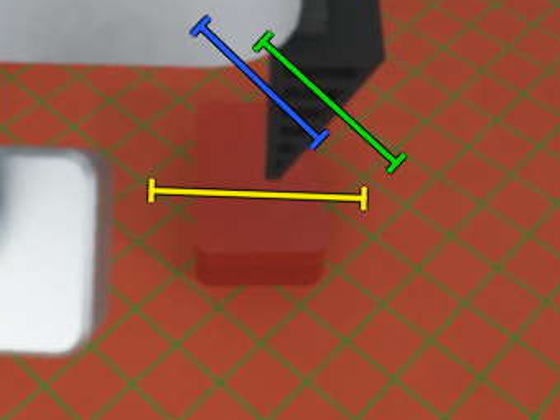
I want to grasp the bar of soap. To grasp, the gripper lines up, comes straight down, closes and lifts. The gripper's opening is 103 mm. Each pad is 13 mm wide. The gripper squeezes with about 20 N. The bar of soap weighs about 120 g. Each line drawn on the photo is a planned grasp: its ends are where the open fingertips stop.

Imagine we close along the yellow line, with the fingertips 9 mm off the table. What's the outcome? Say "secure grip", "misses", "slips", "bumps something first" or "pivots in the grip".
secure grip
